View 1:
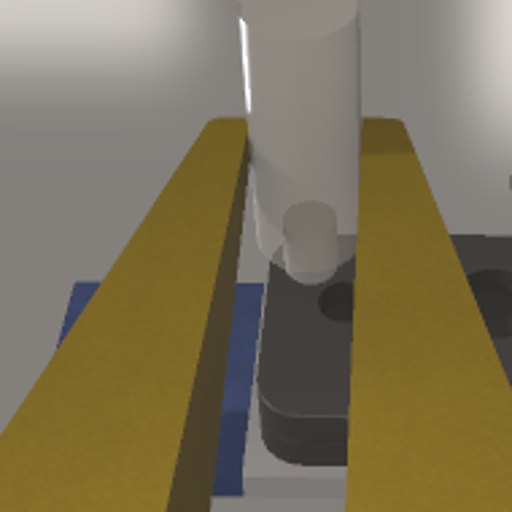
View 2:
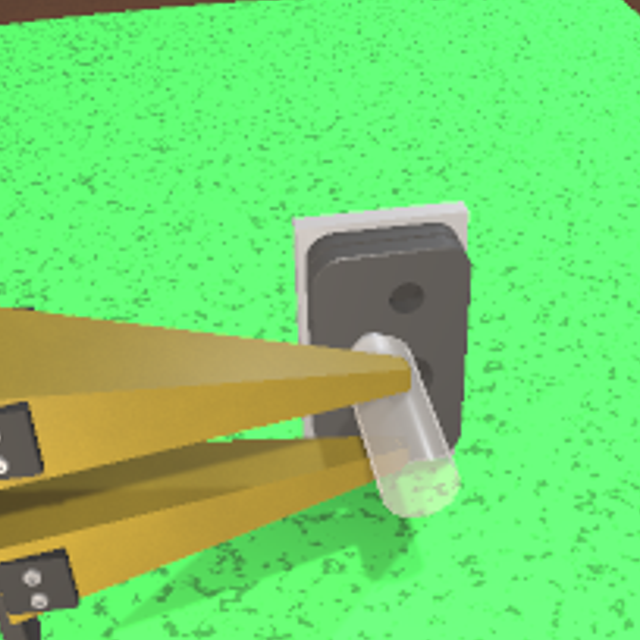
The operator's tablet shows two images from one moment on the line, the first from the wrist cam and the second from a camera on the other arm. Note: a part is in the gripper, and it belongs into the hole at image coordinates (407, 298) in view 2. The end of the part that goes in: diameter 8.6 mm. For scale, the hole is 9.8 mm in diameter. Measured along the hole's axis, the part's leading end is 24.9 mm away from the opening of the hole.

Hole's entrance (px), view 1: (344, 301)
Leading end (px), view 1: (311, 265)
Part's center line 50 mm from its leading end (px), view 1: (299, 10)
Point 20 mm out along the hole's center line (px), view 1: (342, 222)
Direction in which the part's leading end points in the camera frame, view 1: [0.01, 0.84, 0.55]
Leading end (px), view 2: (371, 346)
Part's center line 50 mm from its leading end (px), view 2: (419, 485)
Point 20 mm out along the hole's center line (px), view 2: (425, 341)
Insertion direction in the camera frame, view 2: [-0.20, -0.60, 0.78]
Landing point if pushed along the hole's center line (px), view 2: (351, 291)
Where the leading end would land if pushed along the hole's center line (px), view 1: (316, 367)
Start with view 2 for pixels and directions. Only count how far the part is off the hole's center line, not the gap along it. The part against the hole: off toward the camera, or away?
toward the camera
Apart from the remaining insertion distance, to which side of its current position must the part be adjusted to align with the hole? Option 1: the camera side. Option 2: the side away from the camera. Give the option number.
2
